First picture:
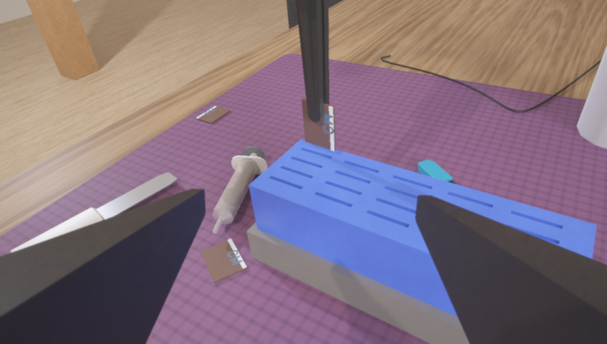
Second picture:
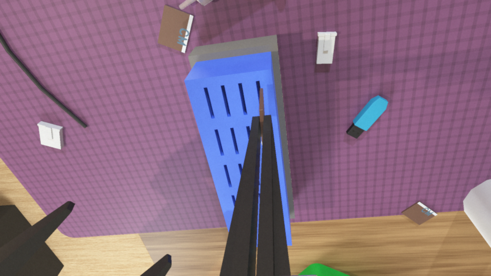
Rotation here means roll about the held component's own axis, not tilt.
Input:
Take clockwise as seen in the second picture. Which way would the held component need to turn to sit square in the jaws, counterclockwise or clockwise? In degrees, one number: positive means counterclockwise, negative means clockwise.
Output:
3.9
